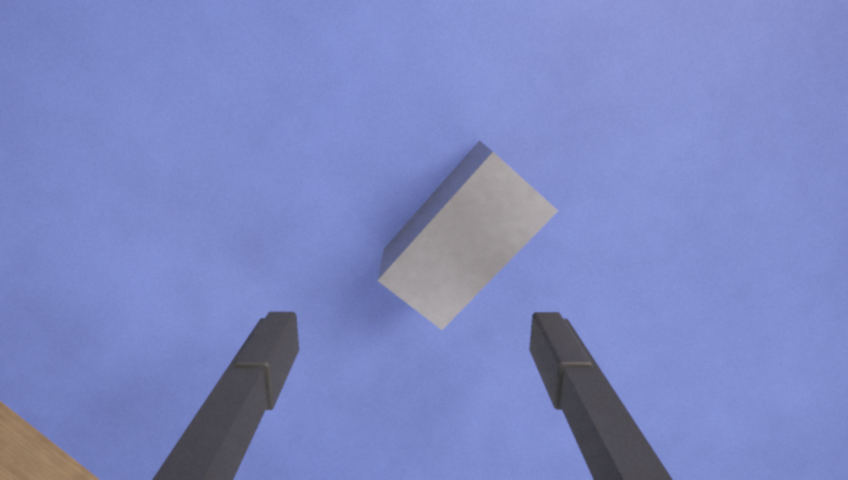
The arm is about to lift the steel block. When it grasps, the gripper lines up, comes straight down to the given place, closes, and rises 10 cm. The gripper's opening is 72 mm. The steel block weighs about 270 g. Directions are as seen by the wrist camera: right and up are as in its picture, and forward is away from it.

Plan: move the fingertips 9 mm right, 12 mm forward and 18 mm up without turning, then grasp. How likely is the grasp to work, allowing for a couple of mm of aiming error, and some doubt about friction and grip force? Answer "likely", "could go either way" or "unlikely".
could go either way

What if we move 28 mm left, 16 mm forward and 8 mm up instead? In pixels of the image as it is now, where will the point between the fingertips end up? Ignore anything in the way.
(334, 300)

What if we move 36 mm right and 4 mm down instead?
(532, 344)

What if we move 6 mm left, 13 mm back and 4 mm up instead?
(393, 324)

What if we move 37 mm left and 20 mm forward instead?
(311, 320)
